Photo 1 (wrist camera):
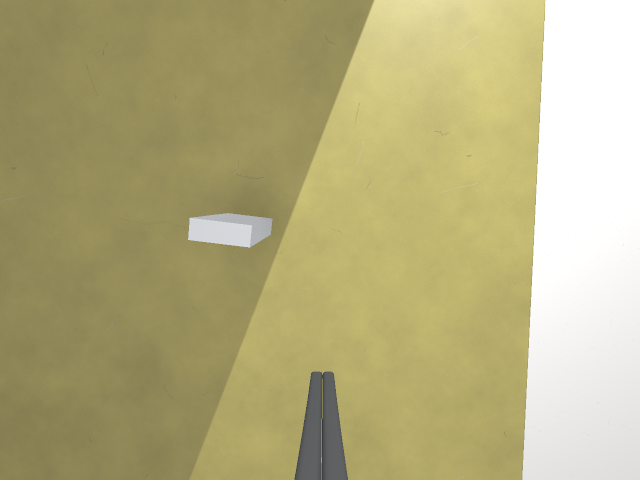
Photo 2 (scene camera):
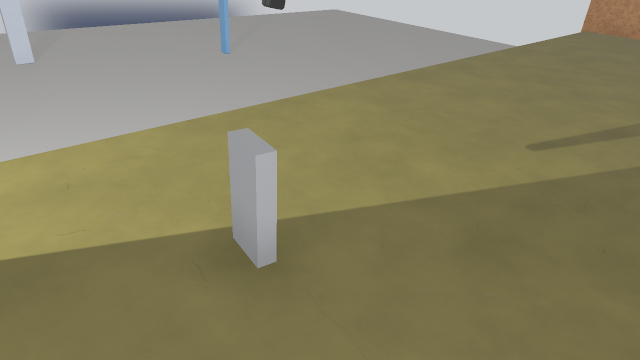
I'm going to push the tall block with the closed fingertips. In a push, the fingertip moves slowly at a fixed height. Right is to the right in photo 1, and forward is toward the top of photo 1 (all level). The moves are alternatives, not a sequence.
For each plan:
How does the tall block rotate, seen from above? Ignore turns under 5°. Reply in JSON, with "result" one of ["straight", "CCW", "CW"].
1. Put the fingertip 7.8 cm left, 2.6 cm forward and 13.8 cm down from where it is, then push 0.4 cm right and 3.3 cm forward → {"result": "CW"}
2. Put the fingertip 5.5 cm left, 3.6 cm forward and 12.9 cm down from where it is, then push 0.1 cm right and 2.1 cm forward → {"result": "CCW"}
